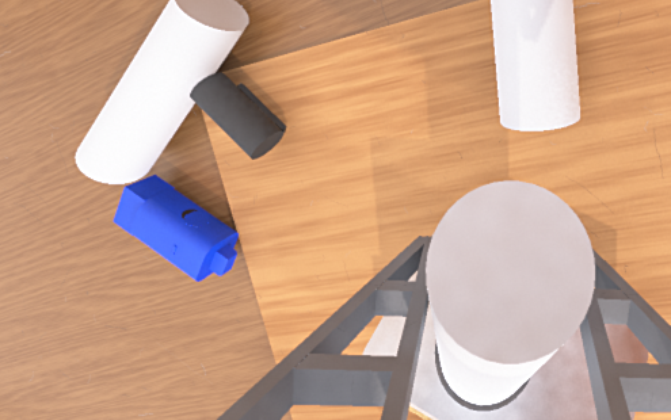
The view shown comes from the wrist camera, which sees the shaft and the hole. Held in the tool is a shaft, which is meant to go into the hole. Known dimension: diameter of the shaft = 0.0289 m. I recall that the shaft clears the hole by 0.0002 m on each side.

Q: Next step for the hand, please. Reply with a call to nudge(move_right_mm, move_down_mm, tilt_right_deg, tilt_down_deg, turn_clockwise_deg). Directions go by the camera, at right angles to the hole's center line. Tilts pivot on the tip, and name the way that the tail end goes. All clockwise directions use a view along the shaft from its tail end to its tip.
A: nudge(0.0, 0.0, 0, 0, 0)

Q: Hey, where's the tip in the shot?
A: (486, 346)

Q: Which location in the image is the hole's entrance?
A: (486, 347)

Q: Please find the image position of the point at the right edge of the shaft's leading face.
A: (532, 347)

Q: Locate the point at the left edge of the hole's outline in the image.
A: (439, 346)

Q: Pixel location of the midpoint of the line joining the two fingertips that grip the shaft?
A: (503, 249)

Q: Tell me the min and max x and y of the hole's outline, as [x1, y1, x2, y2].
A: [439, 295, 532, 405]

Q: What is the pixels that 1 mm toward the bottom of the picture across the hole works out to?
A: 3.8

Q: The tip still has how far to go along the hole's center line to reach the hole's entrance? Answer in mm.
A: Hard to tell from nearly end-on: roughly 0 to 16 mm. A look from the side would settle it.

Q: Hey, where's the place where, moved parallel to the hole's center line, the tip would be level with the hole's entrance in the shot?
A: (486, 347)
